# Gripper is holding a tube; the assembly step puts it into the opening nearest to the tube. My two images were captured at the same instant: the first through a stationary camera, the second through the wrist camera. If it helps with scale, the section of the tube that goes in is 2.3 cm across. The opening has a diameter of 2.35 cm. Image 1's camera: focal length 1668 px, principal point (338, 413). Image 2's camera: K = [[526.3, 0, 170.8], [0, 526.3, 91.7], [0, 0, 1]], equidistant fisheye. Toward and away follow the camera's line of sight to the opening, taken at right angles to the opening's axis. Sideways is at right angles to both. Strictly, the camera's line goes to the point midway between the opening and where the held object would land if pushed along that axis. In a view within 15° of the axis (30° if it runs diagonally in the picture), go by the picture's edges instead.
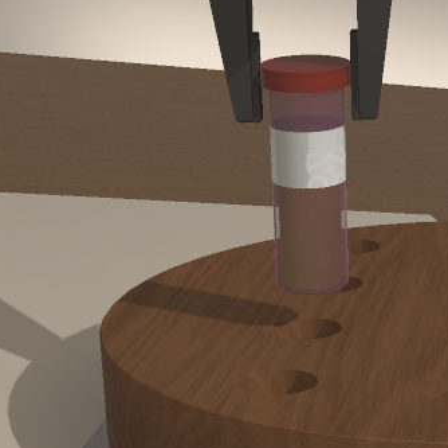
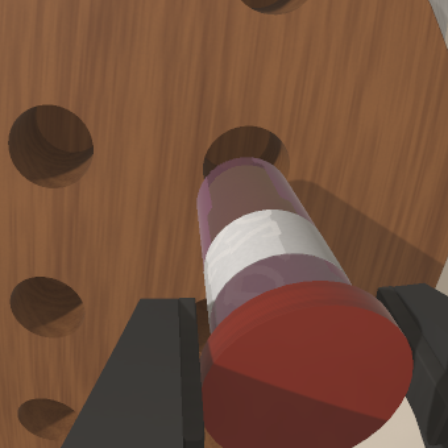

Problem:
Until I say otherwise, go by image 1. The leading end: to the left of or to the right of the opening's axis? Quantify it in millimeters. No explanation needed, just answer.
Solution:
2.6 mm right

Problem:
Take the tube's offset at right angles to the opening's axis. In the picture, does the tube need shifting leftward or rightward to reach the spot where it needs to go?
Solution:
It needs shifting leftward.

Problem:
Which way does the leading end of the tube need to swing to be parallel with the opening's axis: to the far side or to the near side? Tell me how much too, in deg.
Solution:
3 degrees to the near side

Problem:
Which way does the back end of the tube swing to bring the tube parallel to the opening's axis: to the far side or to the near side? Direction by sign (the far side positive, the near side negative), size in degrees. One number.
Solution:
3

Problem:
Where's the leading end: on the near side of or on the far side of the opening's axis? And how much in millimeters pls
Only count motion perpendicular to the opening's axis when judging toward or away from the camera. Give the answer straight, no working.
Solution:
3.4 mm to the far side

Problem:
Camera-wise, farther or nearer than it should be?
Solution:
Farther

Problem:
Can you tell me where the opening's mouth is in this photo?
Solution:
(305, 328)

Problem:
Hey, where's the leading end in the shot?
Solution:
(312, 284)

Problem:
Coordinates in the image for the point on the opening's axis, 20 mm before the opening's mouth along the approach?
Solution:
(303, 267)

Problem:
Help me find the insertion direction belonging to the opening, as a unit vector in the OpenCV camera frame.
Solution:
[0.03, 0.94, 0.34]

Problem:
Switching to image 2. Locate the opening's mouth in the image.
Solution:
(246, 168)

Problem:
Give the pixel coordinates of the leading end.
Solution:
(243, 201)

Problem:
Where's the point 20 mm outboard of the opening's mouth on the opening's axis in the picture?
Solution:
(258, 198)

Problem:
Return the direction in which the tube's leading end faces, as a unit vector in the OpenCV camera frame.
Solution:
[0.01, -0.16, 0.99]

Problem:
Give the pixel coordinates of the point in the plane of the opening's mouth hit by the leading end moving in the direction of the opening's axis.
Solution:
(237, 180)

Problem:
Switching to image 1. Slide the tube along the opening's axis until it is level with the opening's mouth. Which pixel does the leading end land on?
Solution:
(313, 325)
